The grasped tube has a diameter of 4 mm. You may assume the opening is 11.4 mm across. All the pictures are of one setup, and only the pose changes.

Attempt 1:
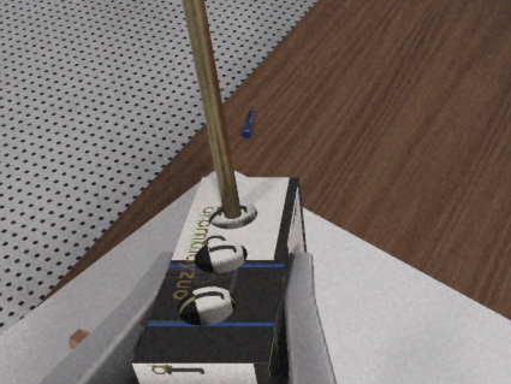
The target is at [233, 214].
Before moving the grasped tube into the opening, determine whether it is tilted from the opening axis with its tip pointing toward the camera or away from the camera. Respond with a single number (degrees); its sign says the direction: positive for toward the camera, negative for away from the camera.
0
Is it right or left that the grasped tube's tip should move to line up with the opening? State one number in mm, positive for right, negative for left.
0
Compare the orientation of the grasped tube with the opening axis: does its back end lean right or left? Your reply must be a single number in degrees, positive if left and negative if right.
0
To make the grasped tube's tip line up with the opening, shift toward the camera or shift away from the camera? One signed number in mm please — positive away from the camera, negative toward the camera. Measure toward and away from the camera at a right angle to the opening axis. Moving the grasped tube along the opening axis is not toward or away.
0

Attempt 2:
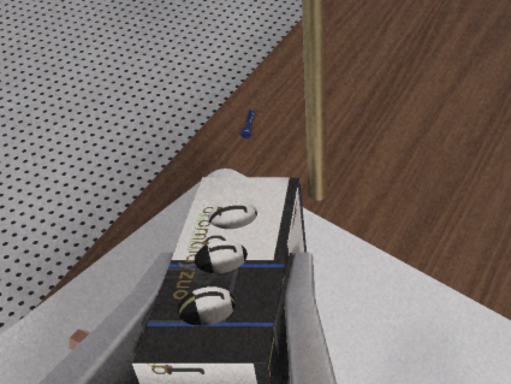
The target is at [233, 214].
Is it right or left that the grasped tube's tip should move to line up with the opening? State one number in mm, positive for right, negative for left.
-19
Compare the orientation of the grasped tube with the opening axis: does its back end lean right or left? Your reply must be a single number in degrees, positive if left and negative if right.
-3
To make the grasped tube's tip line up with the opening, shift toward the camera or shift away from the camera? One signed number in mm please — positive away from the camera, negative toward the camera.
13

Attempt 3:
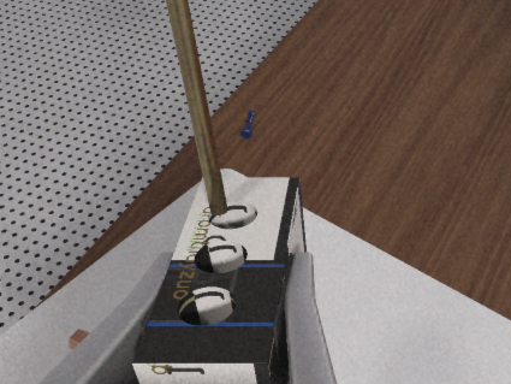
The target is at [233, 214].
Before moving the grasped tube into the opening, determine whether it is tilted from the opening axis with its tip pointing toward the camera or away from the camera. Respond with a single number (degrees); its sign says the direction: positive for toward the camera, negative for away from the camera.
0
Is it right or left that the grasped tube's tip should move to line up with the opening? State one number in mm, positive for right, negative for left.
3
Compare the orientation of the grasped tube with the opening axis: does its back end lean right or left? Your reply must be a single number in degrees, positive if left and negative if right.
0
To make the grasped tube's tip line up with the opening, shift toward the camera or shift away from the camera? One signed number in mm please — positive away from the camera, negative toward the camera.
-2

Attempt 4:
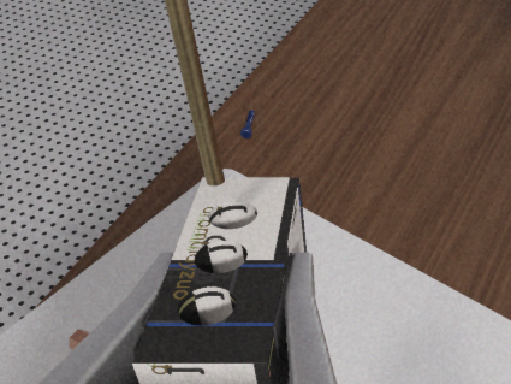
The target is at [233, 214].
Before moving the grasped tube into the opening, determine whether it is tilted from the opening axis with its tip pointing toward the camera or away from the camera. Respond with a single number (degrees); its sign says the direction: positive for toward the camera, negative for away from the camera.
3
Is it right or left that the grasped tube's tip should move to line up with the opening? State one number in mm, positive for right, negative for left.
2
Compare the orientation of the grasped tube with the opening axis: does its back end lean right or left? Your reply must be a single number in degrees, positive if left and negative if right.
1
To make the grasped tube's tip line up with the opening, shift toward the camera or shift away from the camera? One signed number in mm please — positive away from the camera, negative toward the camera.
1

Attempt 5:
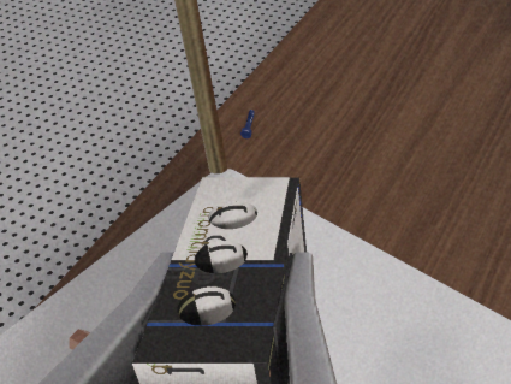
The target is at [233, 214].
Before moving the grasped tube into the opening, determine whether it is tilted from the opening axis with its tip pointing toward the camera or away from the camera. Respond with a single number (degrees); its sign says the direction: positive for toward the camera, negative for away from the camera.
0
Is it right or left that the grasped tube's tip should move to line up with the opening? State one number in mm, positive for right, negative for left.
1
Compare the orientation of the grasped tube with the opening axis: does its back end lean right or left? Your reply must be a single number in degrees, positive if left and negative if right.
0
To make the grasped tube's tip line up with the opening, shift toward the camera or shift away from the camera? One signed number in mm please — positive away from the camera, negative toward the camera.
-1

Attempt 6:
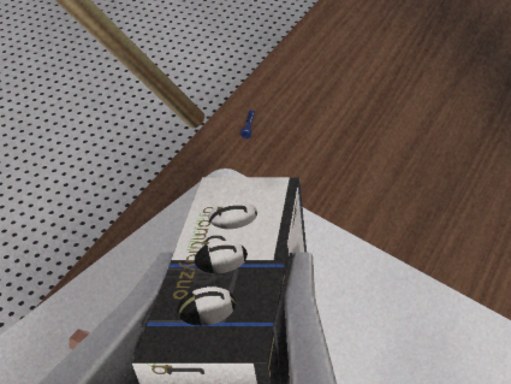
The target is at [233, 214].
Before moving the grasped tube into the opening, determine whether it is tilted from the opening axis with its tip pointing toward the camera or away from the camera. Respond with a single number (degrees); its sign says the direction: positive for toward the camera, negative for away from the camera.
-20
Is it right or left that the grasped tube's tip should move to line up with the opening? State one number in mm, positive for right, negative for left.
4
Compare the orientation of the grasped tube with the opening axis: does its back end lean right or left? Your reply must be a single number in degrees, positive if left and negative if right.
27
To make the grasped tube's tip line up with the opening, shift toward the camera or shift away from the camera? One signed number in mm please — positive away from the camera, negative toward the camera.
5

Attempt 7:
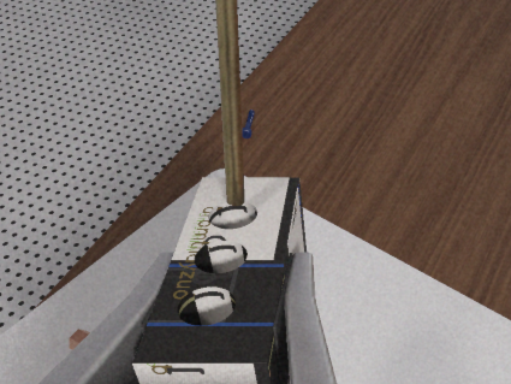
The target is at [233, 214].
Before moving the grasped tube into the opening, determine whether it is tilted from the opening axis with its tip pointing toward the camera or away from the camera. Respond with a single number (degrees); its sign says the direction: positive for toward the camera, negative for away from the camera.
4
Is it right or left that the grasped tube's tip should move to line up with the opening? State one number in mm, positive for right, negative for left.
-1
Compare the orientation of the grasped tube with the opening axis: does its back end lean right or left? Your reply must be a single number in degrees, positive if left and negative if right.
-7
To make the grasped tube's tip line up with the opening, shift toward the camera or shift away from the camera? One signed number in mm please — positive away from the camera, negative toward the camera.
1
